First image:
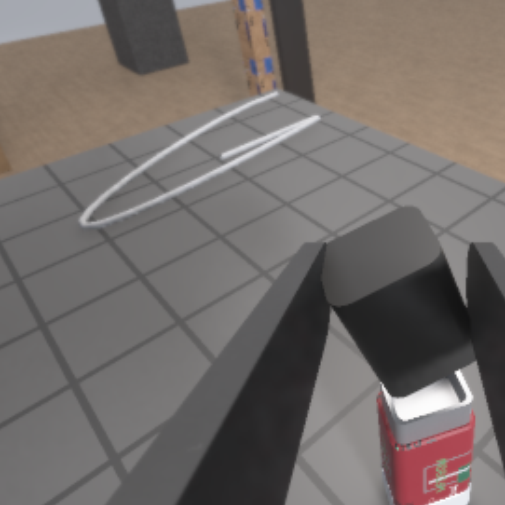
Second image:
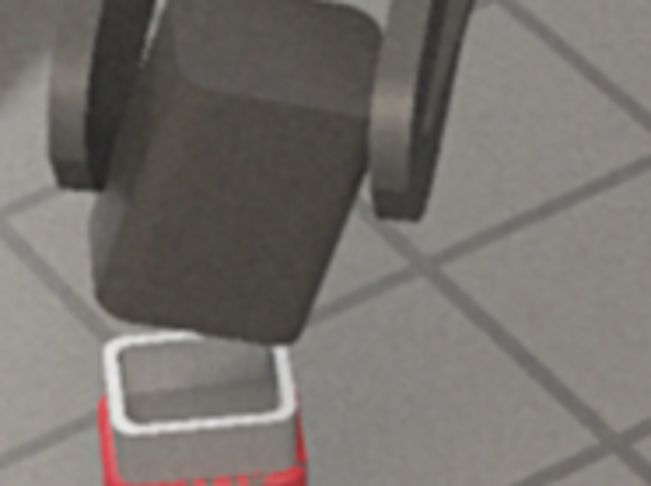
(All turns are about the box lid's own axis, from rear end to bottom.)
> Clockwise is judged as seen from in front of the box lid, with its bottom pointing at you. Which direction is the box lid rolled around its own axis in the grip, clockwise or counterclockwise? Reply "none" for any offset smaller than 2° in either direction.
Clockwise

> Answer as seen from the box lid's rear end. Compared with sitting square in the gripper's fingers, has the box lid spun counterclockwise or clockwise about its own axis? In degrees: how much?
18° counterclockwise

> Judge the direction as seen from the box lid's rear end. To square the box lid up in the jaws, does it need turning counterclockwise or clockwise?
Clockwise

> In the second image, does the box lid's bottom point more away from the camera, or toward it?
Away

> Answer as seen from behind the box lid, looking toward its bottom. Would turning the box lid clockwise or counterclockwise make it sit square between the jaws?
Clockwise
